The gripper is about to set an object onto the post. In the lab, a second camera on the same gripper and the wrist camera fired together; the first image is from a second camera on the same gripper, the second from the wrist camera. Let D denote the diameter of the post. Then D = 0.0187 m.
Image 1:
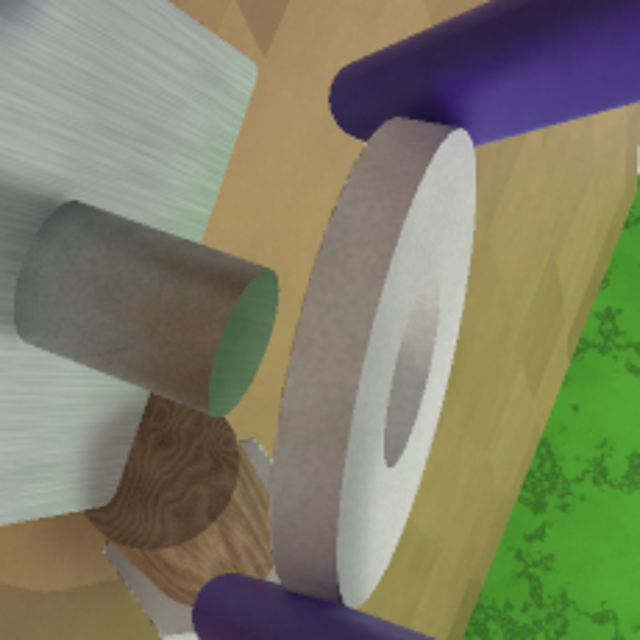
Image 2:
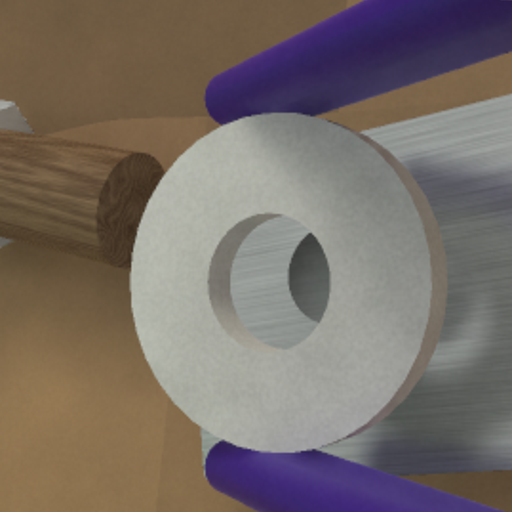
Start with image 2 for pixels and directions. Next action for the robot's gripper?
Swing the object's tail end 7 degrees up in the image, pivoting on its leading end. Shift the object 3.8 mm up in the image and 2.3 mm closer to the camera. Then push it straight on.
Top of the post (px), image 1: x=244, y=343
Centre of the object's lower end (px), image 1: x=350, y=356
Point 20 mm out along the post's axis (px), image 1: x=402, y=402
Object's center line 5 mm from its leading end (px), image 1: x=391, y=366
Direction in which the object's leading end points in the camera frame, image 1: [-0.93, -0.22, 0.31]
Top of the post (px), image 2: x=334, y=273
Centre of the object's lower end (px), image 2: x=287, y=282
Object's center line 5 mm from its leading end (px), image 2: x=274, y=282
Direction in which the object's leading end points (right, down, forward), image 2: [0.57, 0.00, 0.82]
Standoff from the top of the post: 11.6 mm
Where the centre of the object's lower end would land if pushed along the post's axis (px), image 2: x=317, y=290
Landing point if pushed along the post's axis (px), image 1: x=261, y=324

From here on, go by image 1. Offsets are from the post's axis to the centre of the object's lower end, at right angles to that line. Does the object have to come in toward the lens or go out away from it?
in

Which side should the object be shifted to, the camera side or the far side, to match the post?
The camera side, 3.5 mm.
